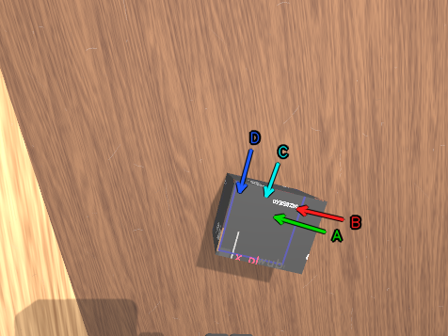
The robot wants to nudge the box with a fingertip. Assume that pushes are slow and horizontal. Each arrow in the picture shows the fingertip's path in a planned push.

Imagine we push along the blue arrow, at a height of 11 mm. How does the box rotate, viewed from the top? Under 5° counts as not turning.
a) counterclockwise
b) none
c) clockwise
a
